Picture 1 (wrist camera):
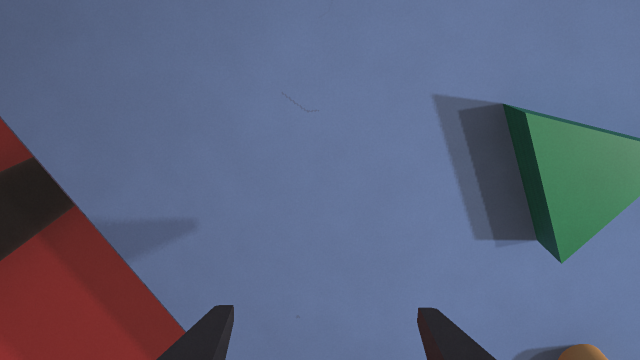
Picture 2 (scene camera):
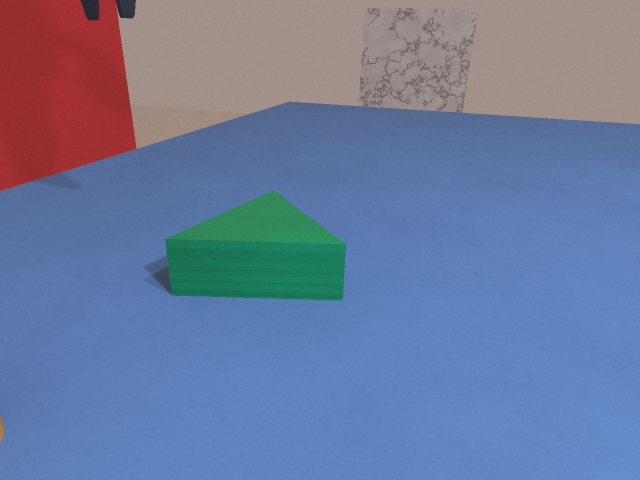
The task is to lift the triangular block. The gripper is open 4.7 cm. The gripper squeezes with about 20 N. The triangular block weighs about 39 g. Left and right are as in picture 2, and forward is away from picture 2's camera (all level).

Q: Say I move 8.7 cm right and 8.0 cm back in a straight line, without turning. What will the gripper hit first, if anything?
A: Nothing
